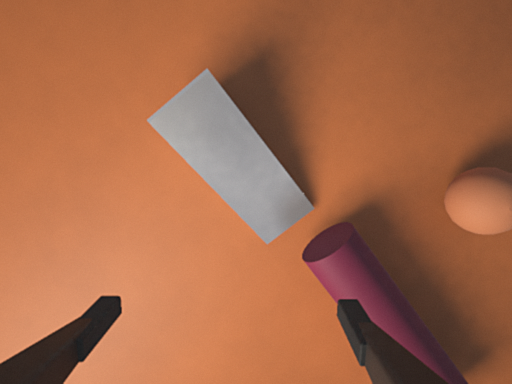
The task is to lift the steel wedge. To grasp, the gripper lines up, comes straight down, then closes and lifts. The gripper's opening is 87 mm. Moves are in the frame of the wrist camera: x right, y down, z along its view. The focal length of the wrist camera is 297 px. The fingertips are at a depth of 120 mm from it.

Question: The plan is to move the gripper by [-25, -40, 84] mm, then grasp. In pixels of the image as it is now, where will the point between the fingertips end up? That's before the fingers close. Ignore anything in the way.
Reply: [204, 201]

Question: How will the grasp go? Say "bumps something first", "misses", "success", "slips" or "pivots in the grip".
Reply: bumps something first
